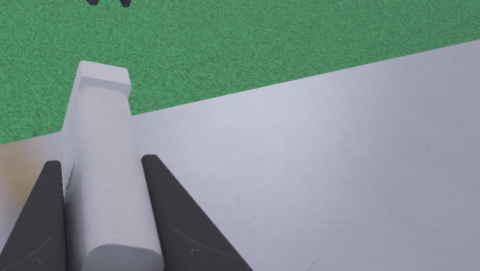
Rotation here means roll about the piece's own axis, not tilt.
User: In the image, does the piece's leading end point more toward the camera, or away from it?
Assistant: away
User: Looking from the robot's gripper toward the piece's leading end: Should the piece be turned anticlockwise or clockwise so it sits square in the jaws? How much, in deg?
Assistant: 16° anticlockwise
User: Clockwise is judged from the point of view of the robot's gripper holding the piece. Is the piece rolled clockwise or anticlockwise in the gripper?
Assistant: clockwise
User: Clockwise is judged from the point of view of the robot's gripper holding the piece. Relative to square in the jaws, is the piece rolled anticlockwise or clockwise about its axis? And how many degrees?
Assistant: 16° clockwise
